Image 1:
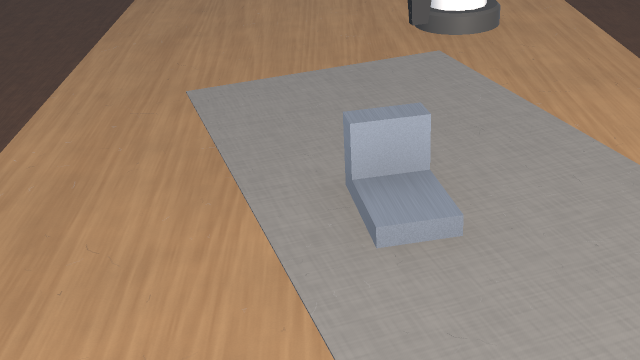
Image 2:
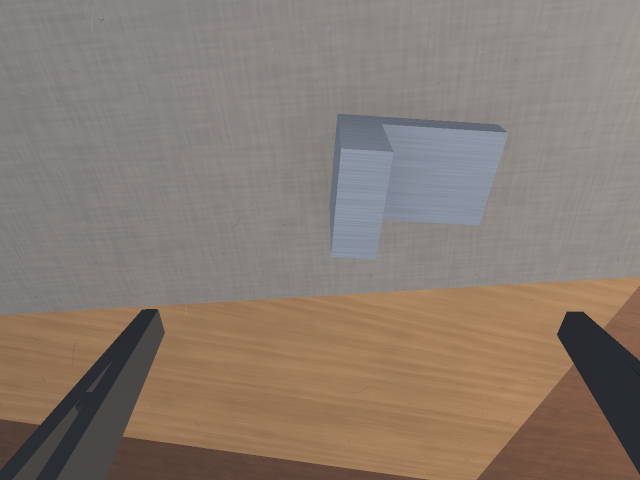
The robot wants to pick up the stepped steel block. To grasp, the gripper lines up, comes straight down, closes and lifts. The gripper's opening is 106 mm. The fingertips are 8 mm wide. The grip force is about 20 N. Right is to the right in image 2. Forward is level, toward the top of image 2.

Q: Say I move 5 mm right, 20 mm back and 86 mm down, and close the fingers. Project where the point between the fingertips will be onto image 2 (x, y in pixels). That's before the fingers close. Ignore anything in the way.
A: (354, 226)

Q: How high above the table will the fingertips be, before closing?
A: 30 mm

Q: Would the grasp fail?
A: No.
